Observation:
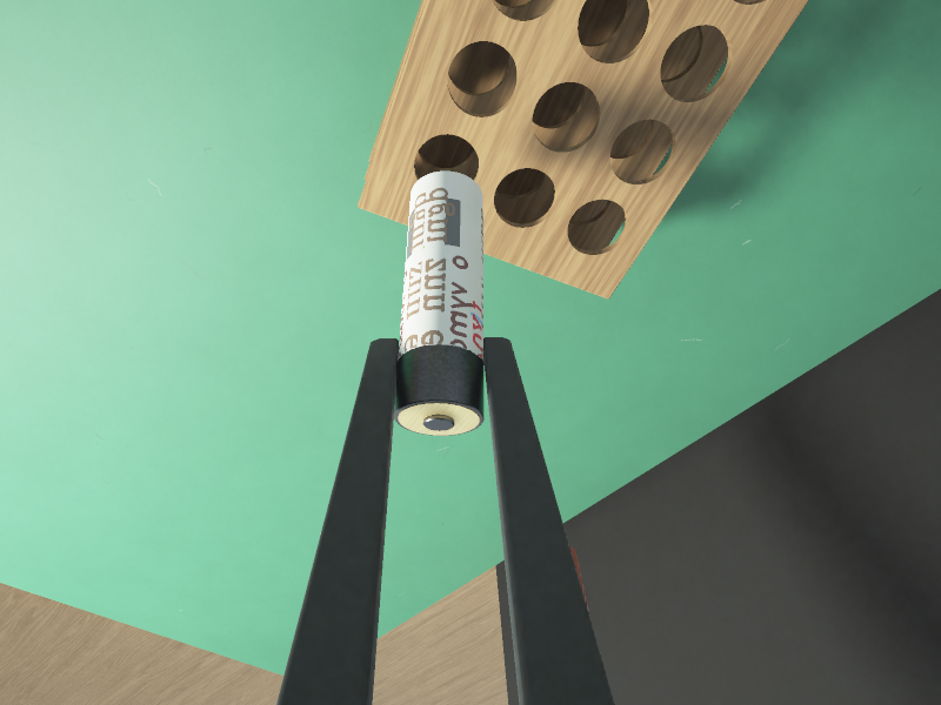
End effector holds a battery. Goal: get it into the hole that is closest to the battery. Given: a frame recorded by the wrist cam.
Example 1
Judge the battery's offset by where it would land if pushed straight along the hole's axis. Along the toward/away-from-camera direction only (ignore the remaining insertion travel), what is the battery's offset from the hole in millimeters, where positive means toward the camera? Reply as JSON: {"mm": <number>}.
{"mm": 1.5}

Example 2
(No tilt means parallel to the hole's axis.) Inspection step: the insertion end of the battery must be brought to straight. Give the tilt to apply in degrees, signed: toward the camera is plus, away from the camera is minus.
-23°

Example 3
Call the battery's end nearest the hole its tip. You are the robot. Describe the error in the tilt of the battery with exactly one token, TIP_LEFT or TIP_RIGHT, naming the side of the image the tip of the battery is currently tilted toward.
TIP_RIGHT
